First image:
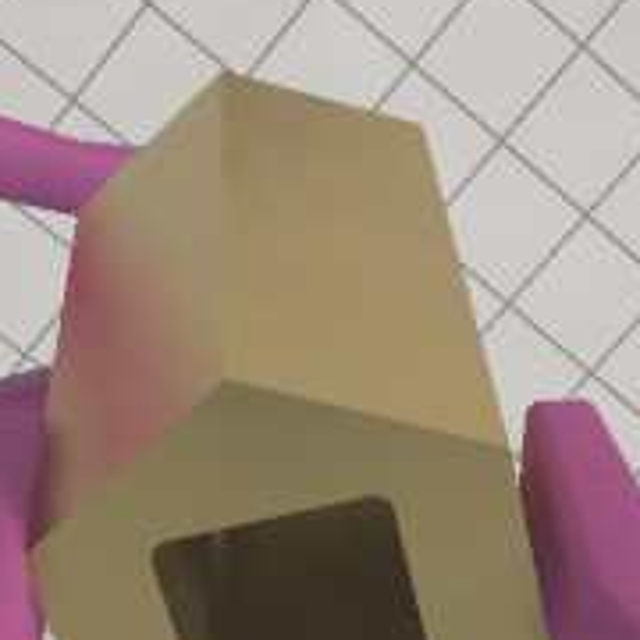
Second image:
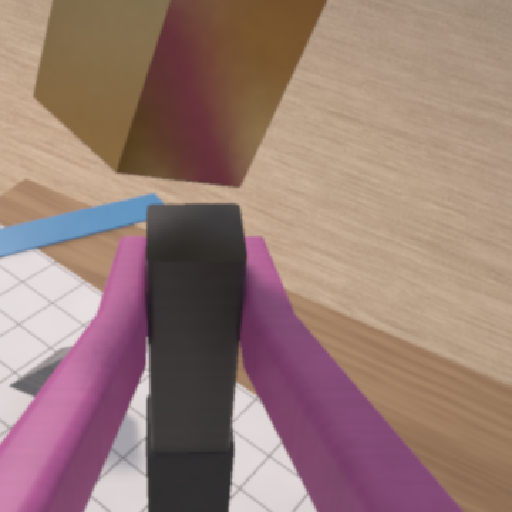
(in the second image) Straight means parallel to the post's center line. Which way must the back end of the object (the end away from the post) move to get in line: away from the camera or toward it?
Away from the camera
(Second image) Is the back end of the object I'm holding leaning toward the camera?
Yes.
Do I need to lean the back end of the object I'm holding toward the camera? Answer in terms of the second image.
No.
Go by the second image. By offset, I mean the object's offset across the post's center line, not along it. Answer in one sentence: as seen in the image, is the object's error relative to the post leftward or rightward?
Its error is leftward.
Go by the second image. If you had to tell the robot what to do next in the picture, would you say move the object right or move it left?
I'd say move it right.
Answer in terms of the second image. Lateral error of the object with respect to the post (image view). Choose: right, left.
Left
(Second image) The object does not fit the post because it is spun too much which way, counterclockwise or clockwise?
counterclockwise
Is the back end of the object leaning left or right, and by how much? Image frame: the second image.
Right, 18°
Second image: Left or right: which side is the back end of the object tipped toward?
Right
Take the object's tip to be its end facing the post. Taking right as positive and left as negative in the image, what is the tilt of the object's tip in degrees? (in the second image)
-18°
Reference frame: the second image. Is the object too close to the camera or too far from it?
Too far
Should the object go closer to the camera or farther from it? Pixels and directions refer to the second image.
Closer
